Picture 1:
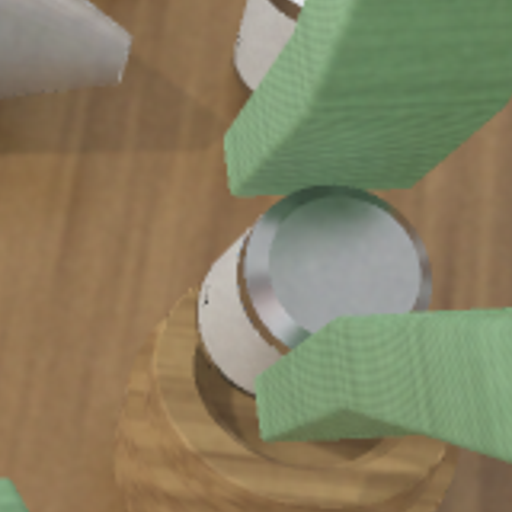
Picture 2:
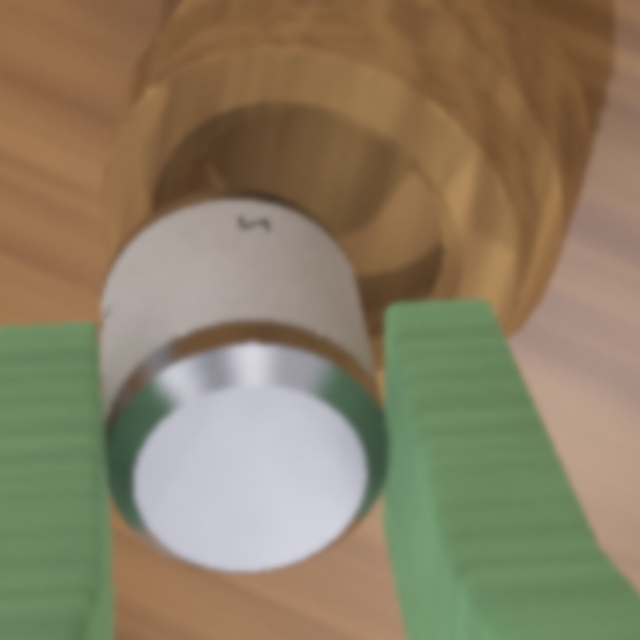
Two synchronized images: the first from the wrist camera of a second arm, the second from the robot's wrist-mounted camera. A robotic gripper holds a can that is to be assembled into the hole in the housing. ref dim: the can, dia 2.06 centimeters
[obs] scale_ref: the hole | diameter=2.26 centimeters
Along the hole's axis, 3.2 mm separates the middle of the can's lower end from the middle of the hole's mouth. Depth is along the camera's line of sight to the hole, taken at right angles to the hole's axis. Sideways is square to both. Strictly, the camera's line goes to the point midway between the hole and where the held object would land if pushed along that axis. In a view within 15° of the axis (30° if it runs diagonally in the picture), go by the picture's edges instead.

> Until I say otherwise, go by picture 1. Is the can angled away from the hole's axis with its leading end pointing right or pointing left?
left
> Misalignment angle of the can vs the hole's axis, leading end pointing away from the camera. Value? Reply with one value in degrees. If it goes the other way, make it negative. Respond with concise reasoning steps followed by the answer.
Leading end at (275, 324)
20 mm back along its center line: (327, 282)
If it were straight, that would be at (311, 222)
The difference has a component of 43.7 px toward the camera
At about 6.86 px/mm, that's 43.7 / 6.86 = 6.4 mm
Its rear end leans asin(6.4 / 20) = 19° that way, so its leading end points away from the camera
=> 19
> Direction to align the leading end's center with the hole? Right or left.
right
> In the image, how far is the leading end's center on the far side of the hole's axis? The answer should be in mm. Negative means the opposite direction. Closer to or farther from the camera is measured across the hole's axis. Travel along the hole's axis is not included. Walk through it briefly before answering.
Picture 1: leading end at (275, 324), hole at (305, 377)
Picture 2: leading end at (227, 284), hole at (304, 243)
Let g be the gap along the axis, d the offset away from picture 1's camera, and s the offset to the right in picture 1
s ≈ -5.3 mm
In picture 1 it looks 4.8 mm out along the axis: 0.6 g + 0.8 d + 0.01 s = 4.8
In picture 2 it looks -4.0 mm across the axis (right is positive): -1.0 d + 0.08 s = -4.0
Solving: g = 3.3 mm, d = 3.6 mm
=> 3.6
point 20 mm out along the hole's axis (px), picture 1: (343, 278)
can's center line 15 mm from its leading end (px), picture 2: (240, 391)
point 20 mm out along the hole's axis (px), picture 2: (229, 385)
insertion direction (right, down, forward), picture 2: [0.30, -0.47, 0.83]
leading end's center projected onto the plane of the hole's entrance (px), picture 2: (239, 263)
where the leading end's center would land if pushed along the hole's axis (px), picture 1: (270, 340)
